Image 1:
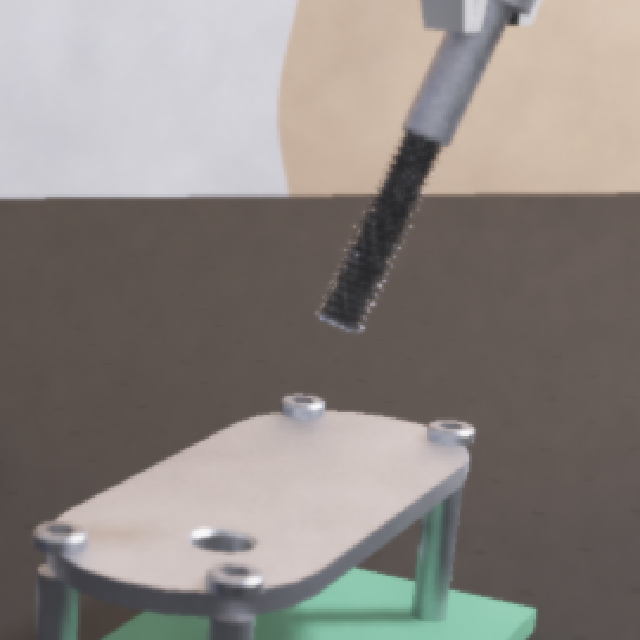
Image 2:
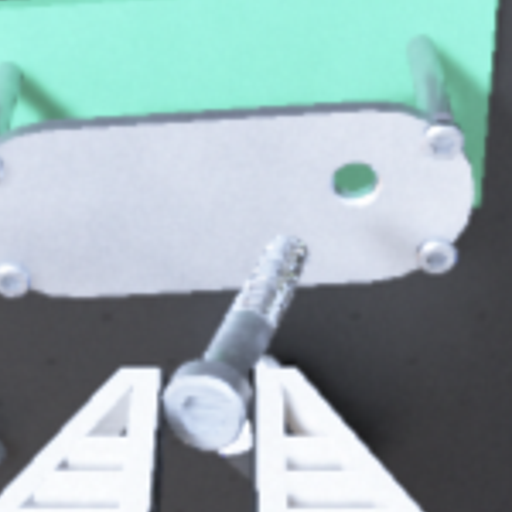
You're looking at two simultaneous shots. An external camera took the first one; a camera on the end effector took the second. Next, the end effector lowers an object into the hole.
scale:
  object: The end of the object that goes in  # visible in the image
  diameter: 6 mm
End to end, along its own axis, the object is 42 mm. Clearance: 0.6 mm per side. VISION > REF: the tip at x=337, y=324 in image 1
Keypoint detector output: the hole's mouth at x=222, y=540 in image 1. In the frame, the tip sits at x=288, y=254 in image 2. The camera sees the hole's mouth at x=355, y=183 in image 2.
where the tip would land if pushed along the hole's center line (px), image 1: x=317, y=528
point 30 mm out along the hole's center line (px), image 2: x=371, y=313
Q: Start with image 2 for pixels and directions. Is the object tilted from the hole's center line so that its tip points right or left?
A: right
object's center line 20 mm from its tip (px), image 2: x=252, y=320
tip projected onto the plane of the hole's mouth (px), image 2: x=283, y=149
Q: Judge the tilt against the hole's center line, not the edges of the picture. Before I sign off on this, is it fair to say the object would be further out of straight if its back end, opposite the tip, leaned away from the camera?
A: No
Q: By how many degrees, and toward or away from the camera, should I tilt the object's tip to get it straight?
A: 16 degrees, toward the camera.
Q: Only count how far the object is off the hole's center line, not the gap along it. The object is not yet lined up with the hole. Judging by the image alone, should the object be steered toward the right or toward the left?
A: Toward the right
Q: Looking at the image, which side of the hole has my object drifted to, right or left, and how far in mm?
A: Left, 10.6 mm
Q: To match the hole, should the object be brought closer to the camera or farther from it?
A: Farther
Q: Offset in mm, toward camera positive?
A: 7.8 mm
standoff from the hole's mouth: 25.0 mm
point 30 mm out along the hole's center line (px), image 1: x=242, y=289
